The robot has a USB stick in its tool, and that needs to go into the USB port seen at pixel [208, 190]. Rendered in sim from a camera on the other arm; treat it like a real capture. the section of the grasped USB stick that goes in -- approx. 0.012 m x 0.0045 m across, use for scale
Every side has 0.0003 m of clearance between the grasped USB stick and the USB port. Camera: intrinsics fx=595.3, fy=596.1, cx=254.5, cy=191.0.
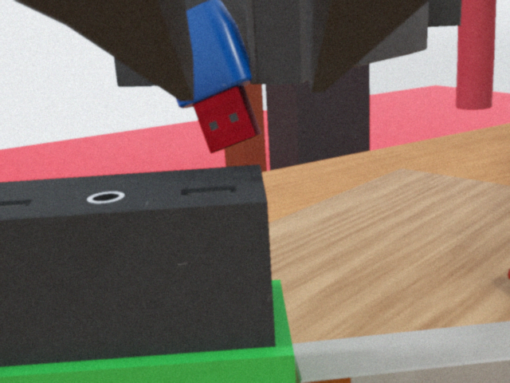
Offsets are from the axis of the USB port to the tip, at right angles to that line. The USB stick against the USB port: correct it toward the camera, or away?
toward the camera
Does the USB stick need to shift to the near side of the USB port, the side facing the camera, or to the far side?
near
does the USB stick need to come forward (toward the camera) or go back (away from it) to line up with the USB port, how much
forward, 4.9 mm
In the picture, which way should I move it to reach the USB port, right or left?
left
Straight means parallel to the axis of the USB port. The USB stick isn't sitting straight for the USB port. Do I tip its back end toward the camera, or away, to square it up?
Toward
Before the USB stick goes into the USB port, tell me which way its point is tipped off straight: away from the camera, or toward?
Toward
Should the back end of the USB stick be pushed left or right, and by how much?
Right, 16°
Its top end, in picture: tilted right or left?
left
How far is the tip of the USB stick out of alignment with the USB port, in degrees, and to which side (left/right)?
16 degrees, right
